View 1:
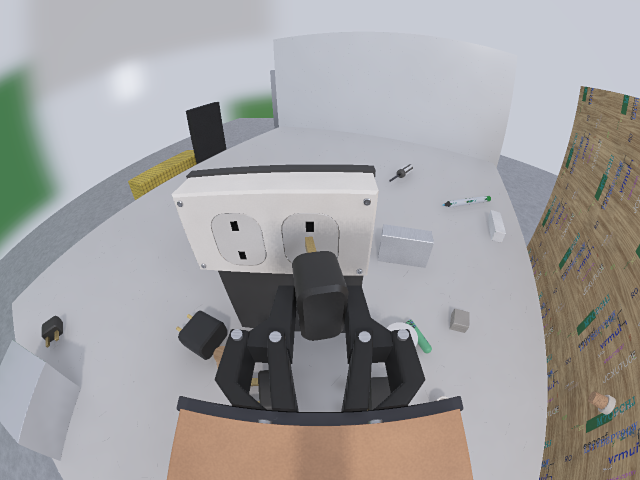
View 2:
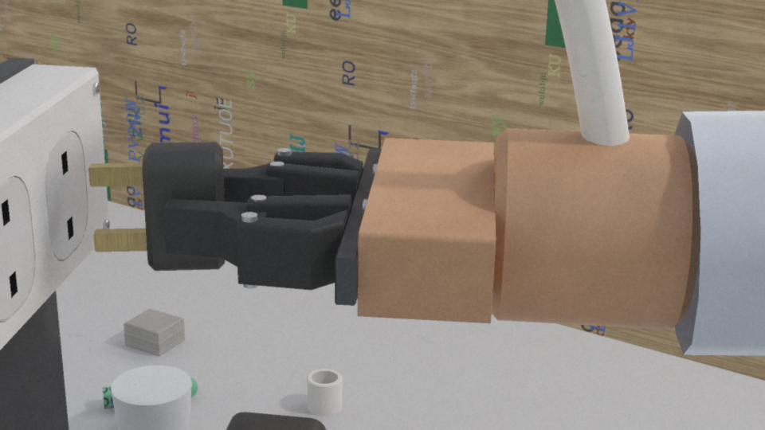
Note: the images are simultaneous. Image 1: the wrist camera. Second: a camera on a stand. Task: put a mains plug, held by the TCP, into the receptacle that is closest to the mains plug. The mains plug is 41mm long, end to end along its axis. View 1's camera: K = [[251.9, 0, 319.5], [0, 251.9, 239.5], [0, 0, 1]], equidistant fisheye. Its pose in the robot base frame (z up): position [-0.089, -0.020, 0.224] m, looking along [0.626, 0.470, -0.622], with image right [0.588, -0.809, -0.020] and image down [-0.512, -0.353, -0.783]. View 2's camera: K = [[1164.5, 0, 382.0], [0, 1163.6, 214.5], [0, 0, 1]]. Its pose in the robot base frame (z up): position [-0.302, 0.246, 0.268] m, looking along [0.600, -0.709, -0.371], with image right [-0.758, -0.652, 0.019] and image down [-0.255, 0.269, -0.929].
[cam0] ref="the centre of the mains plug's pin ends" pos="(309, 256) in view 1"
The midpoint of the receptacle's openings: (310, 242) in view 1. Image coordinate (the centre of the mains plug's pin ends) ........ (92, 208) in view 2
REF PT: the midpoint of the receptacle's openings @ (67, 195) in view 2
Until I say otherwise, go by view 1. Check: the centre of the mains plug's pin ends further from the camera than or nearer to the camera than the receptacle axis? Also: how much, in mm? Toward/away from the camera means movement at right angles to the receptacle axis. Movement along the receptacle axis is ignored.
3 mm further
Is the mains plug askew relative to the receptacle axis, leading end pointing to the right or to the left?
Left
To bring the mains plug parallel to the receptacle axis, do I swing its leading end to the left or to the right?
Right
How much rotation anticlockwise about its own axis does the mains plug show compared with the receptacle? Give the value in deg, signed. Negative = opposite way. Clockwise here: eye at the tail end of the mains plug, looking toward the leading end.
-1
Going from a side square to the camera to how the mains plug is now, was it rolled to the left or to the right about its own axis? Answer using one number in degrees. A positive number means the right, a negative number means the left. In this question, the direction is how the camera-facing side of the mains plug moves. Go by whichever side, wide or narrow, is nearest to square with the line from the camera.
8
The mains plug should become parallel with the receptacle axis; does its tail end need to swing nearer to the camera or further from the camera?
Further
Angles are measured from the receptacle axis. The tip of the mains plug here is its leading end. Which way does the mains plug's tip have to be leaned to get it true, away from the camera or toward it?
Toward
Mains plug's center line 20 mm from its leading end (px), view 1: (315, 284)
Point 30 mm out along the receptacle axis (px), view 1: (305, 283)
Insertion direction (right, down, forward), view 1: [0.05, -0.62, 0.78]
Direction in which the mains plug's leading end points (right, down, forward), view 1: [-0.18, -0.61, 0.77]
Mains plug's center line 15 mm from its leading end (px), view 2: (140, 207)
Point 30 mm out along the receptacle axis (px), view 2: (160, 202)
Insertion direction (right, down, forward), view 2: [-0.99, -0.07, 0.12]
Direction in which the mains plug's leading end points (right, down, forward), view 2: [-0.99, 0.02, -0.10]
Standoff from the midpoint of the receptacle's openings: 8 mm
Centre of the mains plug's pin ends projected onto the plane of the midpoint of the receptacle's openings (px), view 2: (68, 206)
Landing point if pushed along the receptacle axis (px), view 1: (310, 247)
